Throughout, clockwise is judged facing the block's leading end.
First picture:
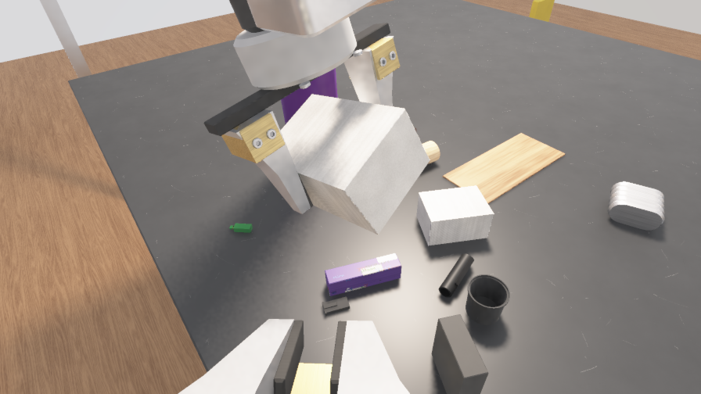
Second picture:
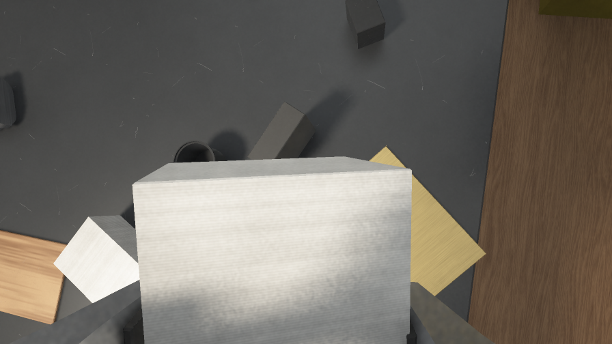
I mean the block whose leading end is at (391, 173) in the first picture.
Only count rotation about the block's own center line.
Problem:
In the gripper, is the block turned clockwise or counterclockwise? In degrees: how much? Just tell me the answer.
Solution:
16° counterclockwise
